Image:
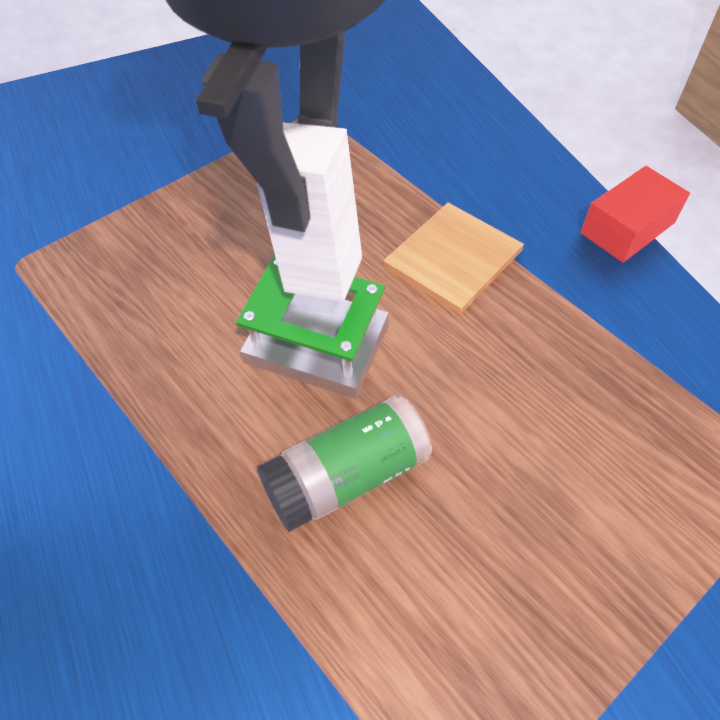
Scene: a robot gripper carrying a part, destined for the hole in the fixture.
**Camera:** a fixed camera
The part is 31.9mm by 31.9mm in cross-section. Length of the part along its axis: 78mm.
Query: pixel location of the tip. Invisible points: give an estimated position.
[324, 275]

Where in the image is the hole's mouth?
[318, 305]

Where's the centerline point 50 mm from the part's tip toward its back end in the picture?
[309, 198]

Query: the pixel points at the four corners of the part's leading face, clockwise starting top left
[306, 251], [360, 259], [343, 301], [286, 291]

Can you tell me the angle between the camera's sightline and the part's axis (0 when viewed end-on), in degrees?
46°

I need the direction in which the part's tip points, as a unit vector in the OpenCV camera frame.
[0.09, 0.62, 0.78]

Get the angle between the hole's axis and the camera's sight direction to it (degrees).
36°

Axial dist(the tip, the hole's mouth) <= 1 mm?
no

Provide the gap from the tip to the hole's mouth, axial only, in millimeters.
17.1 mm

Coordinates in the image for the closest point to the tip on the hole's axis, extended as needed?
[316, 286]

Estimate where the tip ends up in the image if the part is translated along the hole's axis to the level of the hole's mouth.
[326, 294]

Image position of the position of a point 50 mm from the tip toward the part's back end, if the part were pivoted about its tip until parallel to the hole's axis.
[316, 207]

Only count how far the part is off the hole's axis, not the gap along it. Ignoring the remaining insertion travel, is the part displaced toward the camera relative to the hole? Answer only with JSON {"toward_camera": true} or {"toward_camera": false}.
{"toward_camera": false}

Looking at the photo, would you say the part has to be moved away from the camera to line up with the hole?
No

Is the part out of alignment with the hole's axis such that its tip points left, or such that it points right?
right

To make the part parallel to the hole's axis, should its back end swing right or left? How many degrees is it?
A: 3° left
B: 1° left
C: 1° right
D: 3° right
D

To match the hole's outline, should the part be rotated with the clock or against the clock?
with

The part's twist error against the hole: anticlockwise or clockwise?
The twist error is anticlockwise.

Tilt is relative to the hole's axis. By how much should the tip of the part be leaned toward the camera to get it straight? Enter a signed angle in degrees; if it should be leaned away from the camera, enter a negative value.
-7°

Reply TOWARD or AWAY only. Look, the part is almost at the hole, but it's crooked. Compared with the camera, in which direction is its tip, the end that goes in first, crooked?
TOWARD
